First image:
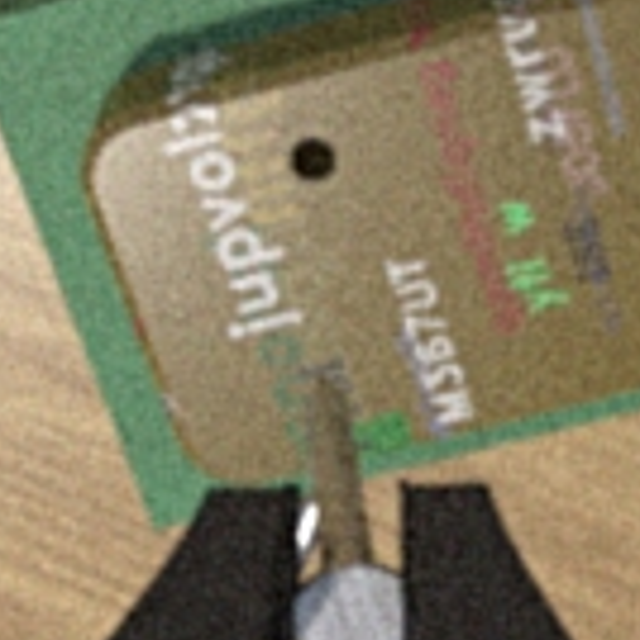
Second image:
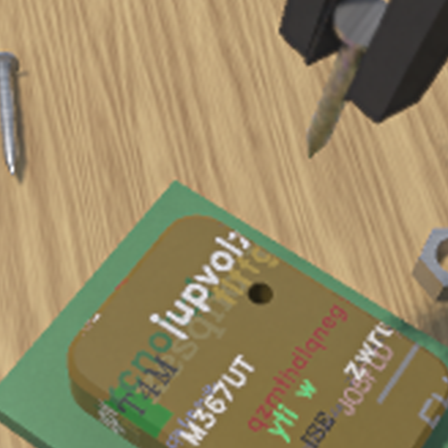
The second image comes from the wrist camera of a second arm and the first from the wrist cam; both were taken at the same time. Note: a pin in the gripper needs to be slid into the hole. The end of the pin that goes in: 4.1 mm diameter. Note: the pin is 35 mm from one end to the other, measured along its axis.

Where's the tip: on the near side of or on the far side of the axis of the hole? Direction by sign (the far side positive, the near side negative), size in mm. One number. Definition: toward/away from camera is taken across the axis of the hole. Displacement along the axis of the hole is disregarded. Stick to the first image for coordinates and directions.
-1.2
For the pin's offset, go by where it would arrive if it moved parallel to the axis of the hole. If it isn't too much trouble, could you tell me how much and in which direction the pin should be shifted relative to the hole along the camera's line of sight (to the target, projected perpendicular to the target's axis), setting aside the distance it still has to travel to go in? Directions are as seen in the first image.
1.2 mm away from the camera
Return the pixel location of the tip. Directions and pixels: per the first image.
(322, 377)
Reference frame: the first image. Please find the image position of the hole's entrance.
(312, 160)
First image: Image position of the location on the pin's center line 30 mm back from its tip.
(349, 575)
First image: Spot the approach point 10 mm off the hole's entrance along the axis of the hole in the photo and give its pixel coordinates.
(309, 196)
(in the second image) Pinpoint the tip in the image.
(309, 156)
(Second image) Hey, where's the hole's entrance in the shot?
(260, 293)
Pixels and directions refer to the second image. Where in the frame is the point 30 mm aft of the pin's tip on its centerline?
(356, 44)
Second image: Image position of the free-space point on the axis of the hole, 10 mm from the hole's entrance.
(265, 270)
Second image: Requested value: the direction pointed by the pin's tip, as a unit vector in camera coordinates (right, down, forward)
[-0.10, 0.35, 0.93]
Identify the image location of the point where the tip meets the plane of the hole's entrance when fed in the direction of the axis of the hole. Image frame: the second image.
(270, 298)
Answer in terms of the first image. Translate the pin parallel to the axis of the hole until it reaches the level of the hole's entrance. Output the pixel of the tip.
(332, 151)
